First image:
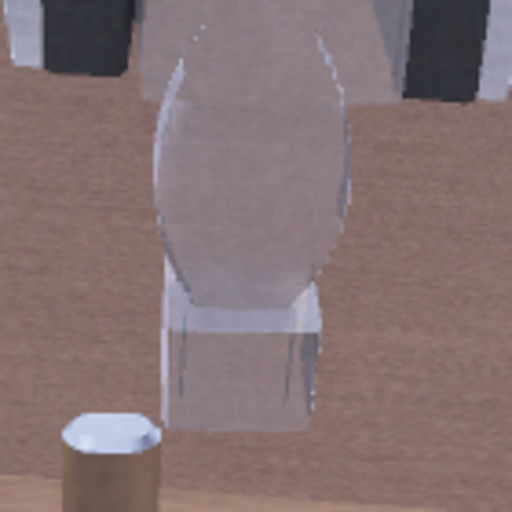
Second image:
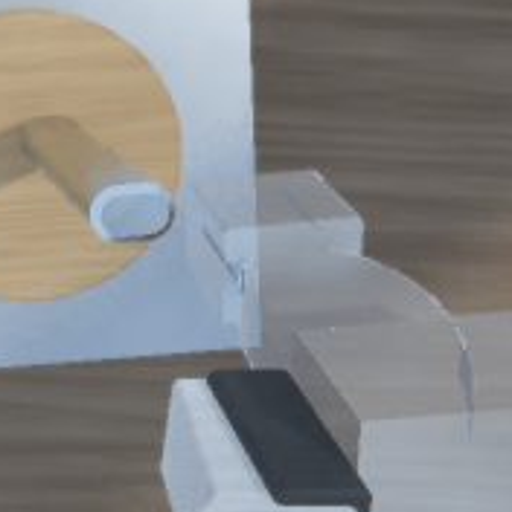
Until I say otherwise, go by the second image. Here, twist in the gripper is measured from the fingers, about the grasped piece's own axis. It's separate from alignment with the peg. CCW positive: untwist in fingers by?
-6°

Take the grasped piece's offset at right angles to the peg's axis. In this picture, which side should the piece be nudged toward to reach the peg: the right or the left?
It should be nudged toward the left.

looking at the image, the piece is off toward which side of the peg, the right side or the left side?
the right side

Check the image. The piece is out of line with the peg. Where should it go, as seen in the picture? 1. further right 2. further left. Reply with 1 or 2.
2

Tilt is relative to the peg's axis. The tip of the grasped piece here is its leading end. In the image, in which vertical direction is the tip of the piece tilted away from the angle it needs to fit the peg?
Up

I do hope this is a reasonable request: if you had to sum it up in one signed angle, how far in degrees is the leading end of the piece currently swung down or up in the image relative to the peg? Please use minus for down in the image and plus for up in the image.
+13°

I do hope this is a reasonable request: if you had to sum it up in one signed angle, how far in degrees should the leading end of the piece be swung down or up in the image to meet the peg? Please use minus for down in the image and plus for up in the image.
-13°

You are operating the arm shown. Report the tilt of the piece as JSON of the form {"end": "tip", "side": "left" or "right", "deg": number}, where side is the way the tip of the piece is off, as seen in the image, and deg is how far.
{"end": "tip", "side": "left", "deg": 2}

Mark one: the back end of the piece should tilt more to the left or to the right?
left

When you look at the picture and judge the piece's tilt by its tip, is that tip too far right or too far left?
The tip is too far left.
